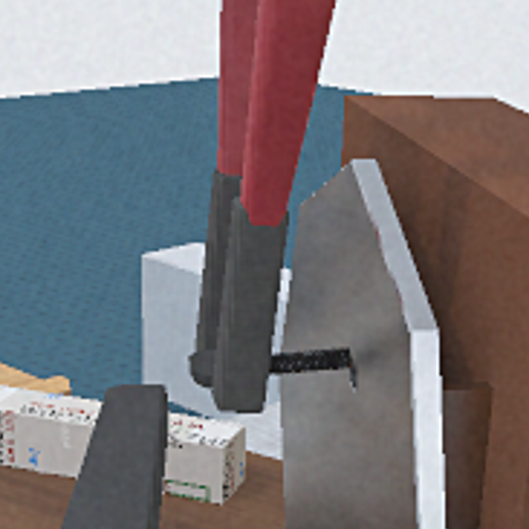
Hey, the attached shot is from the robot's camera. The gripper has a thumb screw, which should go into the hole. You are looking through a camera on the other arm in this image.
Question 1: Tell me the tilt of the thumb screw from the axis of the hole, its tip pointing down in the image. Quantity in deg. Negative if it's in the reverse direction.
-3

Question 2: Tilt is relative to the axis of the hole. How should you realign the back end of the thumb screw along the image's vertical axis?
Tilt it up
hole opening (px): x=353, y=375
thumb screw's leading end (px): x=349, y=358
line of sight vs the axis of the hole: 76°
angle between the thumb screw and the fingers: 97°
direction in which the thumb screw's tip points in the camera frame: [0.96, -0.10, 0.24]
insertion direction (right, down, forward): [0.98, -0.05, 0.20]
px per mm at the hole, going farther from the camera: 1.3
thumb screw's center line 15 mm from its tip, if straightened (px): x=267, y=360
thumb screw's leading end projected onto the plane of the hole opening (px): x=354, y=357
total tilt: 4°
